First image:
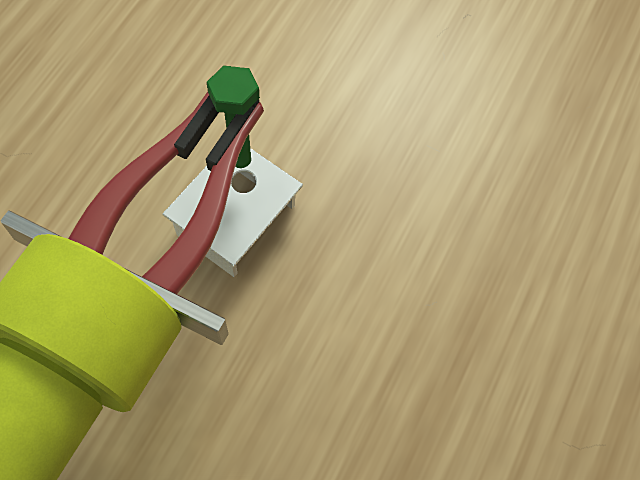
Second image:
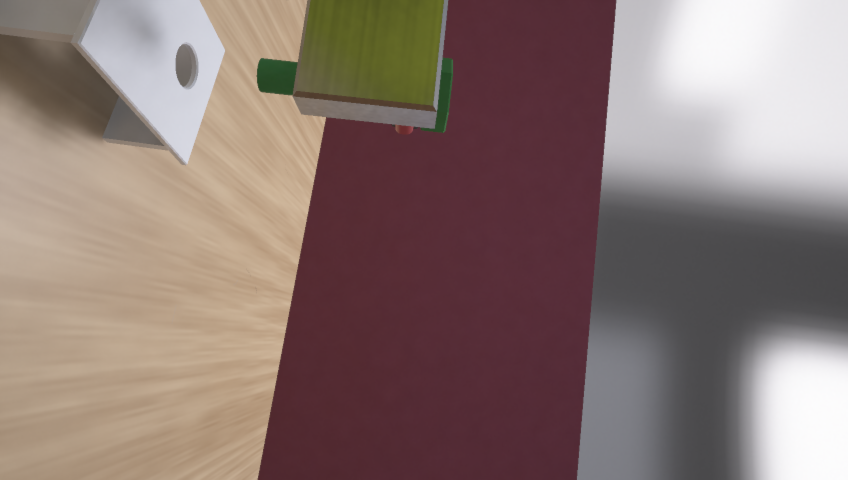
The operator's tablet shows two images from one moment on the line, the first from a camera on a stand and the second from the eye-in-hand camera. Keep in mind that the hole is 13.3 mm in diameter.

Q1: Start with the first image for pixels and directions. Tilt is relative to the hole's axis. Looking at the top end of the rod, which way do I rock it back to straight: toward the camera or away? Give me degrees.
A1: Toward the camera, 4°
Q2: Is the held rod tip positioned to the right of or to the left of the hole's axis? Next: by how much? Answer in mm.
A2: 0.1 mm left
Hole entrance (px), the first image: [243, 181]
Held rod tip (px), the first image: [241, 159]
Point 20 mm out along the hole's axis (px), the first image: [241, 163]
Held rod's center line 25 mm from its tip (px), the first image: [237, 130]
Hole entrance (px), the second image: [187, 66]
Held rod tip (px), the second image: [261, 75]
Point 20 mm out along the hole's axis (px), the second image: [249, 74]
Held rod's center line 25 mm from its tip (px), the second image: [341, 84]
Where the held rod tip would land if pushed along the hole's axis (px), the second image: [187, 65]
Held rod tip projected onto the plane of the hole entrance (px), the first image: [243, 181]
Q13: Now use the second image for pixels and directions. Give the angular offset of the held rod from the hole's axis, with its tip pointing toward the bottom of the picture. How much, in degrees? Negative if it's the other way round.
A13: 1
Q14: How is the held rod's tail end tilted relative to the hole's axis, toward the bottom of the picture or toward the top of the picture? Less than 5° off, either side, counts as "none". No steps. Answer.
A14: none
